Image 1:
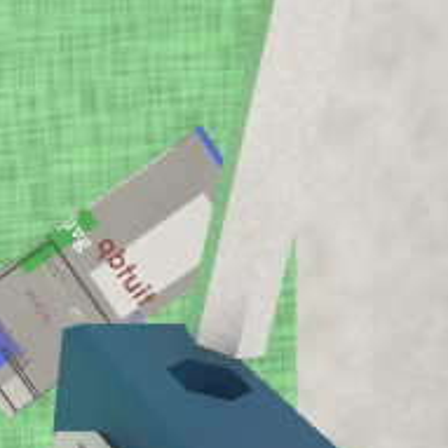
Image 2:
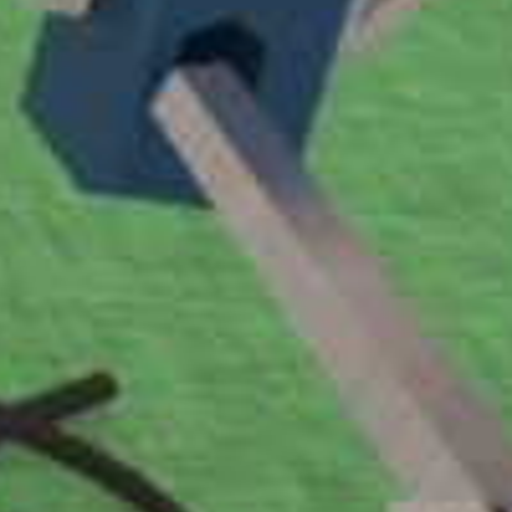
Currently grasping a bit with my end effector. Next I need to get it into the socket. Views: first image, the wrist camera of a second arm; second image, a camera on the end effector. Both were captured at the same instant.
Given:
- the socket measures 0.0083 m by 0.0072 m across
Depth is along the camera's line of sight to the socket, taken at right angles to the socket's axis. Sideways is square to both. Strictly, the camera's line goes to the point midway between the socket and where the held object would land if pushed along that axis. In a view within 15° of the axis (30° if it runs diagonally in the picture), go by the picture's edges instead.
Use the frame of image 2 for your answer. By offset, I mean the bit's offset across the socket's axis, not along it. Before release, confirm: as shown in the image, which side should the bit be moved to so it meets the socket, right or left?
Right
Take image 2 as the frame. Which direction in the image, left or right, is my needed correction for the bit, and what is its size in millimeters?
Right, 3 mm
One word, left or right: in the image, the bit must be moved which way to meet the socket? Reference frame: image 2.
right
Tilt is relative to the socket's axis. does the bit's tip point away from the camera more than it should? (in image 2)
yes
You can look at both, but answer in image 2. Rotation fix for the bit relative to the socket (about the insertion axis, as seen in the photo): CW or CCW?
CCW
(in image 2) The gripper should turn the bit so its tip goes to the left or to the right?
So the tip goes to the left.
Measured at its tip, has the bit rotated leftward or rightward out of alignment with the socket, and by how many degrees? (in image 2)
Rightward, 3°
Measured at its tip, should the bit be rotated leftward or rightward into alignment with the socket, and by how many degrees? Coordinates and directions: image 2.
Leftward, 3°
